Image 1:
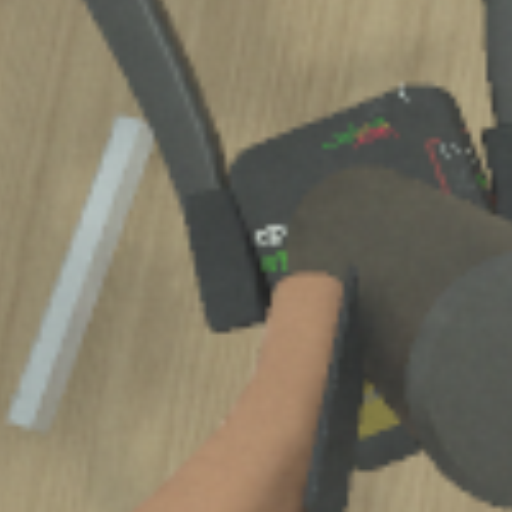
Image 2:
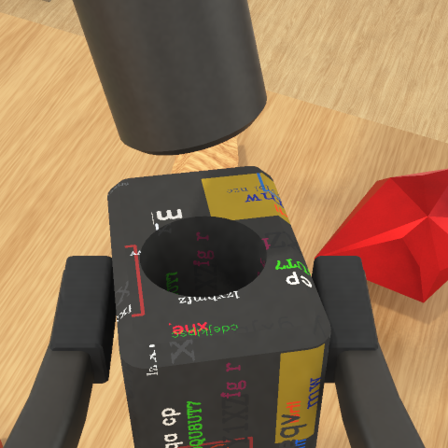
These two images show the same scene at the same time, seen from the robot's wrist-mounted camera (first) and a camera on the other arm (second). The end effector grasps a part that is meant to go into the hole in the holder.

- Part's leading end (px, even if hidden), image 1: [367, 247]
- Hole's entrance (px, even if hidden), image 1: [387, 257]
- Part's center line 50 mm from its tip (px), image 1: [428, 295]
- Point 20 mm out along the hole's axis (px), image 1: [374, 268]
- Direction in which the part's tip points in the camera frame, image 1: [-0.22, -0.08, 0.97]
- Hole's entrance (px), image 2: [203, 254]
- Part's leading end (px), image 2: [194, 122]
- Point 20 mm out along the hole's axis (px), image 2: [199, 153]
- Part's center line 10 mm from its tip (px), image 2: [176, 55]
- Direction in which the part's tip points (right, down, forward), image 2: [0.23, 0.78, 0.58]
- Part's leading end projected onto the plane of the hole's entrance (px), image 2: [200, 266]
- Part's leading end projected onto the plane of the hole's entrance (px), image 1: [385, 234]
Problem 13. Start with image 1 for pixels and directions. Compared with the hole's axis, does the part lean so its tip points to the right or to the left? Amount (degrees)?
Left, 13 degrees
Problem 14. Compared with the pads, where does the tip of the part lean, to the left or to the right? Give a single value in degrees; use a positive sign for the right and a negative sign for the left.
-13
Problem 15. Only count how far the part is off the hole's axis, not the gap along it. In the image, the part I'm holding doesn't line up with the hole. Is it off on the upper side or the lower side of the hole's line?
upper
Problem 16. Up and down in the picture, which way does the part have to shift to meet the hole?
Down
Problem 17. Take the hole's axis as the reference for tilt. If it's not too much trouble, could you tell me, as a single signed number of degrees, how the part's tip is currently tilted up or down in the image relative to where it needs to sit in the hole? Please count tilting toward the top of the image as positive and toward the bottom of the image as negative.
+2°
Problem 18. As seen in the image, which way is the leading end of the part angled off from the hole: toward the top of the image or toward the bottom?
top
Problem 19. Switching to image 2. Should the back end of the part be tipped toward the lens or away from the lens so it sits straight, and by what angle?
Toward the lens, 5°
